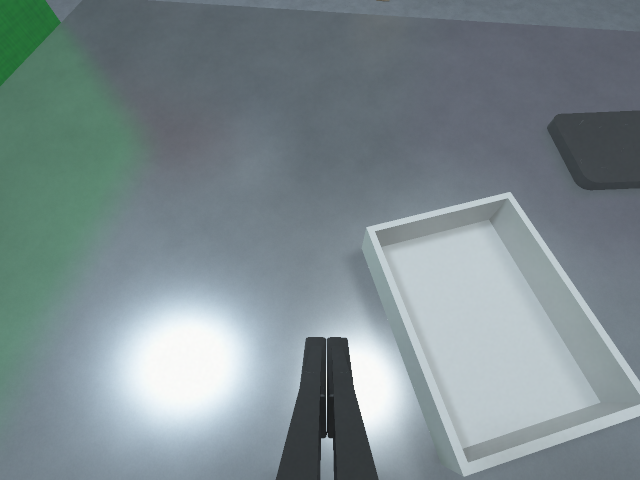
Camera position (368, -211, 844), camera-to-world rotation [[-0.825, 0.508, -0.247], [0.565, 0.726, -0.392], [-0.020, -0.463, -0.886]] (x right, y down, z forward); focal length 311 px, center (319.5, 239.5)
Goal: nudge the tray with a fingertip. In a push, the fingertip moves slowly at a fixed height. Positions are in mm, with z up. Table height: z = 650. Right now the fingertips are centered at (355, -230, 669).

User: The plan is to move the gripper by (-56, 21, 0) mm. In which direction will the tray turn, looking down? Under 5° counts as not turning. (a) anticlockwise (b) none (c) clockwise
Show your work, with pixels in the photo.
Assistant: The push goes from (326, 354) to (431, 326).
In the photo, it goes mostly right.
The center of mass is at (476, 314). Projected to the push's height, it's at (483, 310).
The push's line passes through the center of mass.
Pushing right, through the center of mass, slides it with almost no turn.
Answer: b
